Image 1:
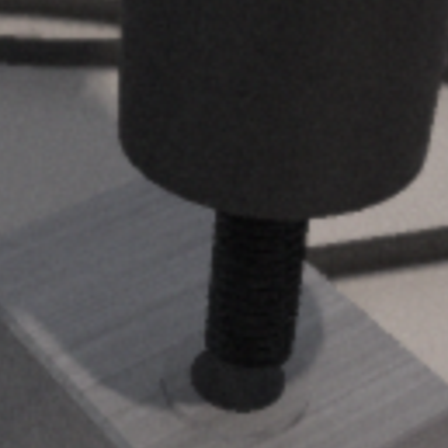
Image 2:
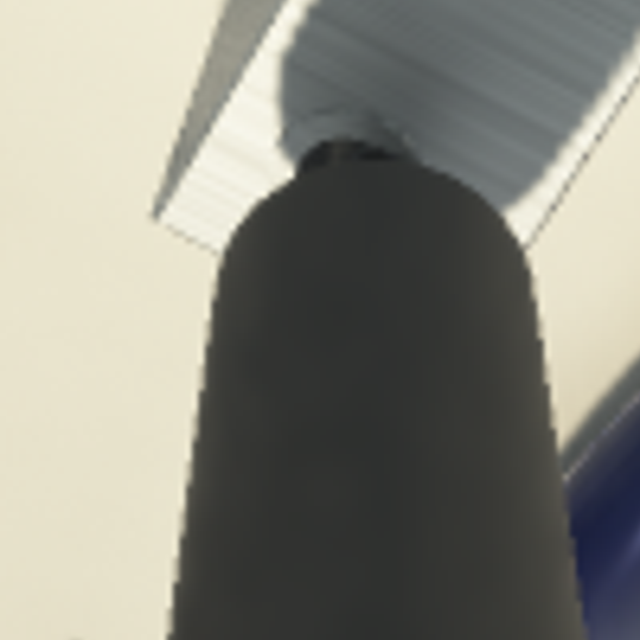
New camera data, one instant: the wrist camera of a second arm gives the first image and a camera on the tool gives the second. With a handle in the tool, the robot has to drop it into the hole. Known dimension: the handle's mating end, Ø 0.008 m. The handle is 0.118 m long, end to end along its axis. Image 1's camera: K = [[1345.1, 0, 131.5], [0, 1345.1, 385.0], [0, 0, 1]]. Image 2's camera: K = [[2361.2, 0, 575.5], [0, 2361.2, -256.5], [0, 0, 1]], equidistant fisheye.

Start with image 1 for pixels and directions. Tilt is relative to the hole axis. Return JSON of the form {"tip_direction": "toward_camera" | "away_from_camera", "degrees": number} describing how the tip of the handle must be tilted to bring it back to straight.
{"tip_direction": "away_from_camera", "degrees": 5}
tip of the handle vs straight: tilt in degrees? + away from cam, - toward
-5°
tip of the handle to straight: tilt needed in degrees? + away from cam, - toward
+5°
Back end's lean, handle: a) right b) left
b
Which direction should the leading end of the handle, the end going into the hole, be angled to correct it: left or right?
left
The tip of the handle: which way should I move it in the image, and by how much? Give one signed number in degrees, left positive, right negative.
3°
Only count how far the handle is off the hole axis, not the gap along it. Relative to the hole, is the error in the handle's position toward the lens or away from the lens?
Away from the lens
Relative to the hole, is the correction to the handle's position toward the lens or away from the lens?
Toward the lens
